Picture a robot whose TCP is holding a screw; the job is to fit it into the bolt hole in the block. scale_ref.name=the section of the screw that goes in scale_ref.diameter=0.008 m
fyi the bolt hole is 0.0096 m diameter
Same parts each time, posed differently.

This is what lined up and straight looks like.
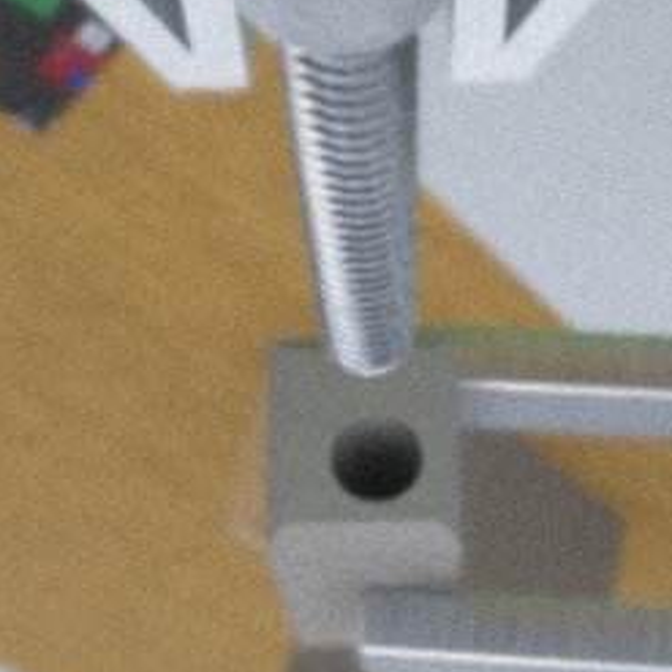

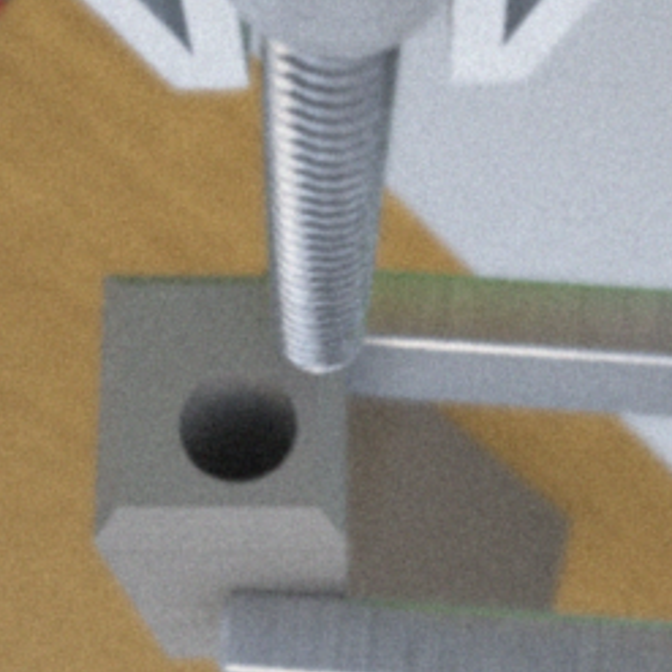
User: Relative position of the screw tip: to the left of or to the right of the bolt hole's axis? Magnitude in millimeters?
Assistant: right, 7.4 mm

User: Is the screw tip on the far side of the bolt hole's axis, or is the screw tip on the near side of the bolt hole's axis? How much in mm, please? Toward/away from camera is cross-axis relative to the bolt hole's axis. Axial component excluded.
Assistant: far side, 7.4 mm

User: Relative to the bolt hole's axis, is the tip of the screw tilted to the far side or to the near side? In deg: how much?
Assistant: far side, 0.5°

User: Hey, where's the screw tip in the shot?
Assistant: [317, 329]

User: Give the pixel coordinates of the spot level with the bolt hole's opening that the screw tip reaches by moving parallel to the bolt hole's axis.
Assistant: [318, 331]

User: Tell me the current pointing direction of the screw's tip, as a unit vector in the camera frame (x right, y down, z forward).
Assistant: [-0.06, 0.23, 0.97]

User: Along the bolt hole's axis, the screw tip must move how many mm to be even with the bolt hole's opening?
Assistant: 0.3 mm
